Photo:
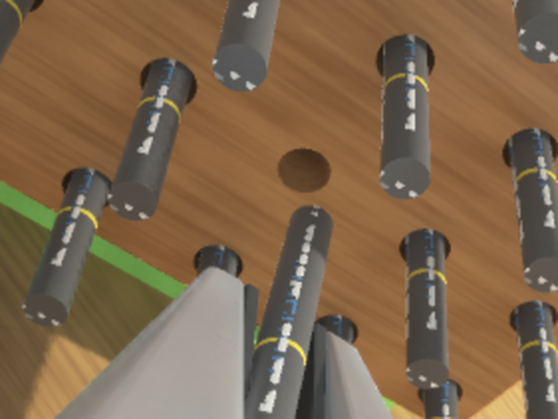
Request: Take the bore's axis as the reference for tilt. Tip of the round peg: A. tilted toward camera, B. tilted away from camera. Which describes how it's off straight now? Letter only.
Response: B
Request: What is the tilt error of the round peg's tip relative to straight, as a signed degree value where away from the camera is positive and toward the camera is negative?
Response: +9°
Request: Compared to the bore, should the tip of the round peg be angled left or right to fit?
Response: Left.
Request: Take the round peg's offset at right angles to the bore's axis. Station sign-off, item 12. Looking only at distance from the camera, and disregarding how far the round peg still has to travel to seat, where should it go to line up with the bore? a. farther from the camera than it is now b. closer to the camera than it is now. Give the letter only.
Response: a
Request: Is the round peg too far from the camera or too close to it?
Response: Too close to the camera, by 4 mm.
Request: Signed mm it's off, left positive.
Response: -2 mm
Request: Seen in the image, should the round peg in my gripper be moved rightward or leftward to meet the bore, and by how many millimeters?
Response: Leftward, 2 mm
